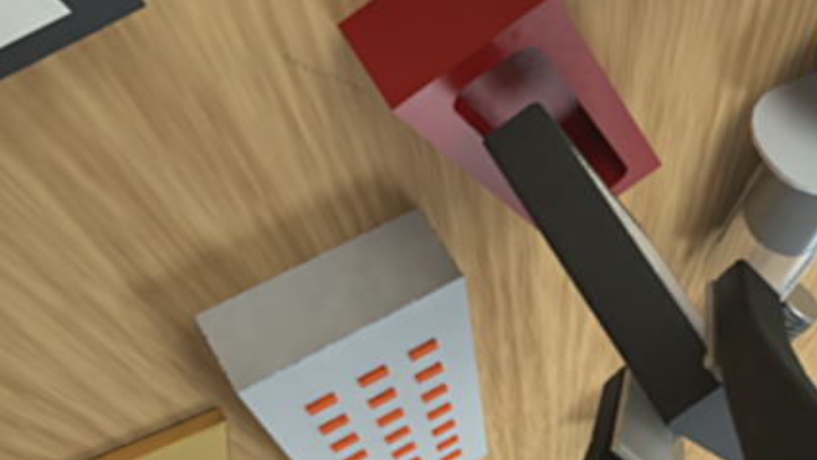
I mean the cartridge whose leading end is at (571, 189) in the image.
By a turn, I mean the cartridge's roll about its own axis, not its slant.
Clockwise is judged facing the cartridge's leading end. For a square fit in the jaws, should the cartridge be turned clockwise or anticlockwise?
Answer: clockwise
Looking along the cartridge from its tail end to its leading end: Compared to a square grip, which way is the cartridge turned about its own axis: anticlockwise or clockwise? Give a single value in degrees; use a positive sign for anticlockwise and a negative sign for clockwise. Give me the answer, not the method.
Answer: -14
